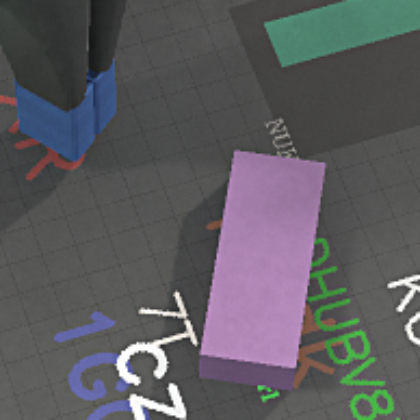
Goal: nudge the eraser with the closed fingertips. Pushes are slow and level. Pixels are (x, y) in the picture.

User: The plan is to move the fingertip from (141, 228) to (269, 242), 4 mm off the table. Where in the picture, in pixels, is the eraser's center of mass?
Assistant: (263, 268)

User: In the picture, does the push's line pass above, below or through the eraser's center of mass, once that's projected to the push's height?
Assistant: Above it

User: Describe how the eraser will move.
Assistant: It slides, and turns clockwise by about 25° (seen from above).
